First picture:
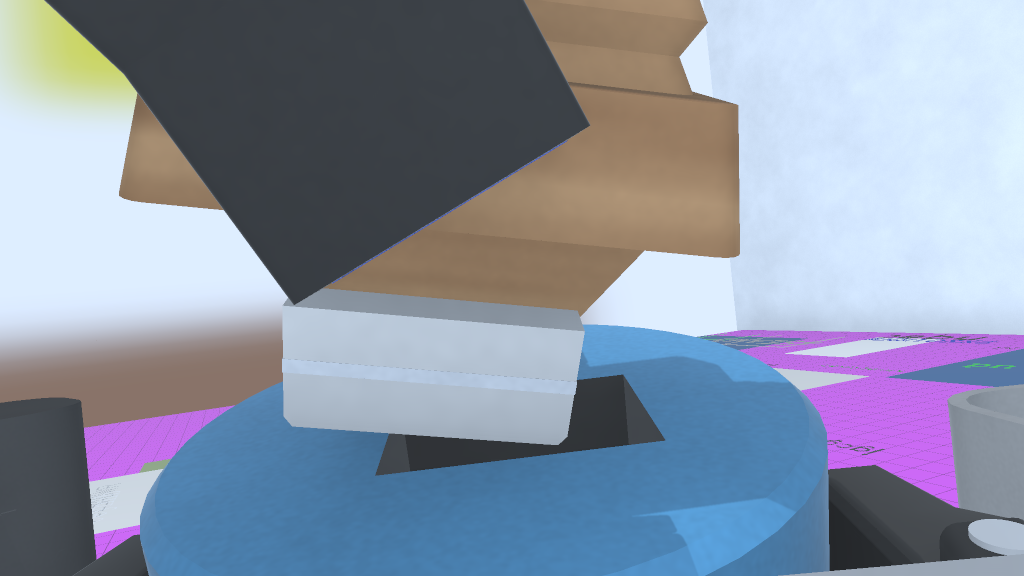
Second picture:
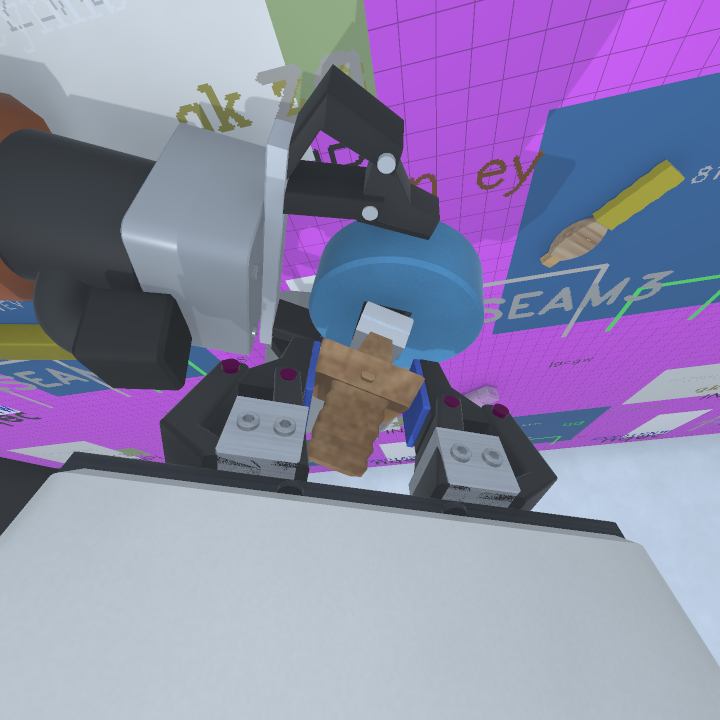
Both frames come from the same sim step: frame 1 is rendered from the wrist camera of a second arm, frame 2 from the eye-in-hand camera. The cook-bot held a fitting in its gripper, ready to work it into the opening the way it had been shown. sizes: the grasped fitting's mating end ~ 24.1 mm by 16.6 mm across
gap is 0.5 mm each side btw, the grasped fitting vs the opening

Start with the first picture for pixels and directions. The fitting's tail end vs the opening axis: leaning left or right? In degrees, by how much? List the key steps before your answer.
Tip at (433, 390)
10 mm back along its center line: (440, 295)
If it were straight, that would be at (419, 290)
The difference has a component of 21.6 px right
At about 10.79 px/mm, that's 21.6 / 10.79 = 2.0 mm
Its tail end leans asin(2.0 / 10) = 12° that way, so its tip points left
Final answer: right, 12 degrees

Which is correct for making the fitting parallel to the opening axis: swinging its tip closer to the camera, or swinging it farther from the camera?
closer

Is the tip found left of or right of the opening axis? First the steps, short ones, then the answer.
Tip at (433, 390), opening at (515, 418)
Gap along the axis ≈ 3.9 mm
Pushed straight in, it lands at (438, 427)
Its miss has a component of 78.1 px left
Scale that way ≈ 10.16 px/mm
Offset = 78.1 / 10.16 = 7.7 mm
Final answer: left

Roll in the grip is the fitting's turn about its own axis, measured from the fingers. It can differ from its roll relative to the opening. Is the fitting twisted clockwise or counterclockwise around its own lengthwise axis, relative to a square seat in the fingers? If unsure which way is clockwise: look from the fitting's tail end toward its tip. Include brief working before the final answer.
Across its tip, its midline runs from (313, 381) to (549, 398)
Square in the fingers, that would run from (314, 379) to (549, 400)
So it's rolled about 2° counterclockwise
Final answer: counterclockwise
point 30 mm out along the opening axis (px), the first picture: (480, 105)
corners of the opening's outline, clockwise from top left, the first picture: (399, 401), (623, 374), (665, 440), (375, 475)
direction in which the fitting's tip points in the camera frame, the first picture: [-0.11, 0.93, 0.35]
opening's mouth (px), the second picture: (379, 326)
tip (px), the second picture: (383, 323)
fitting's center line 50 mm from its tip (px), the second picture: (333, 458)
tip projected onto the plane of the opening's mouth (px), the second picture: (385, 315)

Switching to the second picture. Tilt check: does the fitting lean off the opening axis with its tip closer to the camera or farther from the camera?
closer

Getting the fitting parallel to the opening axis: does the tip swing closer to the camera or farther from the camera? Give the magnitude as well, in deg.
farther, 11 degrees

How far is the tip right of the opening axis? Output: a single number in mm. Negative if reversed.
1.3

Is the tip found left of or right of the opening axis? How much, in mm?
right, 1.3 mm
